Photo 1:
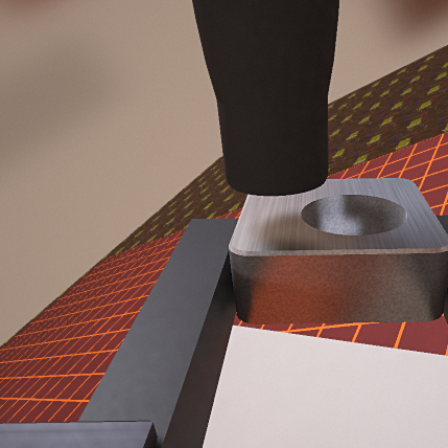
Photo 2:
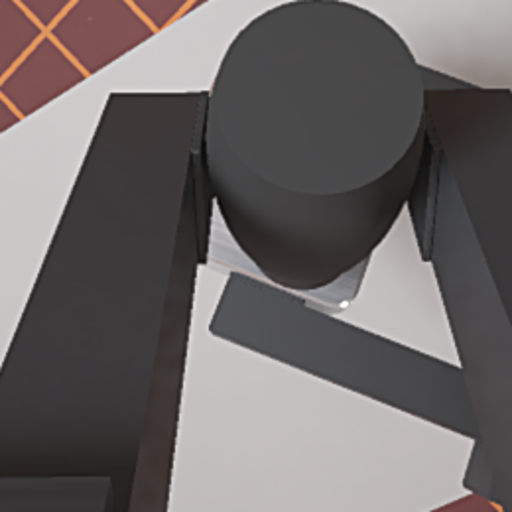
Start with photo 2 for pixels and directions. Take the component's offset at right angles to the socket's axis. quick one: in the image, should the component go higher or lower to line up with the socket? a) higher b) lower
a
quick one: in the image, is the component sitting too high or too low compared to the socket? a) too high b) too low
b
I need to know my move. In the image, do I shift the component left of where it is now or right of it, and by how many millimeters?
Right of it, 1.6 mm
